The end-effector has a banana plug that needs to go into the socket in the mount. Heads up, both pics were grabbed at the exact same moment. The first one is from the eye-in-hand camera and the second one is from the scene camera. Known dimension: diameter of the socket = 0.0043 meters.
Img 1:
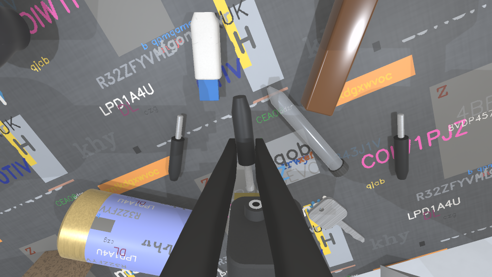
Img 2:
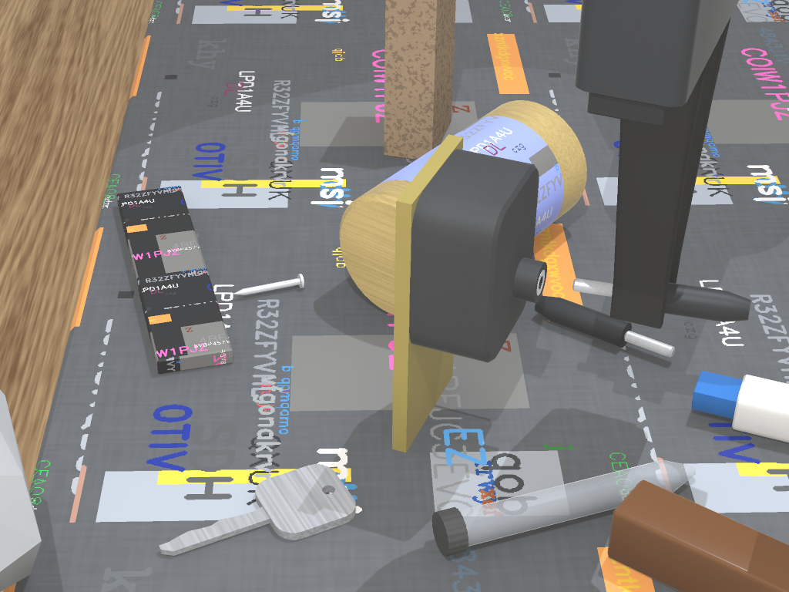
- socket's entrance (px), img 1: x=256, y=204
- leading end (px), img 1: x=250, y=190
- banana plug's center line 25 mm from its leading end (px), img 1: x=245, y=149
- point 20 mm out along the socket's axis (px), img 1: x=256, y=173
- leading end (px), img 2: x=573, y=284
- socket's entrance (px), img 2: x=540, y=282
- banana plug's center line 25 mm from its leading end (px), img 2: x=655, y=296
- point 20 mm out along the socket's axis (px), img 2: x=604, y=297
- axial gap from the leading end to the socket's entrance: 9.4 mm
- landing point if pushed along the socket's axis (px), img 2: x=543, y=277
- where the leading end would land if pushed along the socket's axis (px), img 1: x=250, y=204
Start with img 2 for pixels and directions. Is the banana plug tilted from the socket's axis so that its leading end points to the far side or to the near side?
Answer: near side
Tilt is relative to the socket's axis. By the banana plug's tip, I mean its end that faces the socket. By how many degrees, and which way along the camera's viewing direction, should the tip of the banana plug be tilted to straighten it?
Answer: 4° away from the camera
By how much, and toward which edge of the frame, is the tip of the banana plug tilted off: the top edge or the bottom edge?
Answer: 5° toward the bottom edge
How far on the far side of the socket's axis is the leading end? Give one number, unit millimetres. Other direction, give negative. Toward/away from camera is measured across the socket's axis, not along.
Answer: 2.5
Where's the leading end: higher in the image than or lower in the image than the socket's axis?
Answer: higher
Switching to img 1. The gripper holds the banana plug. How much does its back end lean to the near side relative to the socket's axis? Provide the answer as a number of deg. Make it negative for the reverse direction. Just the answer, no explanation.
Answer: 1
